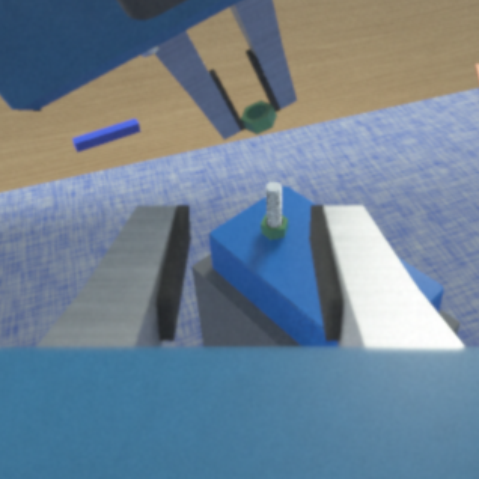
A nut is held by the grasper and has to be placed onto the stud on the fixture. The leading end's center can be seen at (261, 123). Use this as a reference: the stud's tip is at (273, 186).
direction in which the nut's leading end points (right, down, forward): [0.37, 0.71, 0.60]

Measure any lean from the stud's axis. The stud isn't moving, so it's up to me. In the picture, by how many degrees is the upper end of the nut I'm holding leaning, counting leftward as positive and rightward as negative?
19°

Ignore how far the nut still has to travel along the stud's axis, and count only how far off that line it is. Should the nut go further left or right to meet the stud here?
right

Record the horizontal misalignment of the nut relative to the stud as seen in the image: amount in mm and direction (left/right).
3 mm left
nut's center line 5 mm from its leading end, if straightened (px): (261, 110)

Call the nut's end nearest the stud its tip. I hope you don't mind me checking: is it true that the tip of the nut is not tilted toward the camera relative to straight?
Yes

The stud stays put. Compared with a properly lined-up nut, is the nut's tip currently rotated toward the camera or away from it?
The tip is rotated 7° away from the camera.

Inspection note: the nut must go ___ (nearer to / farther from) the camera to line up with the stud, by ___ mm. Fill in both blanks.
Farther from, 11 mm

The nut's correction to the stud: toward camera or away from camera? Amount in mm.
Away from camera, 11 mm.
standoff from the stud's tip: 36 mm
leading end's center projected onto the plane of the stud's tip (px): (265, 206)
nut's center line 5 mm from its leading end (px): (256, 112)
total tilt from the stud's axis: 20°
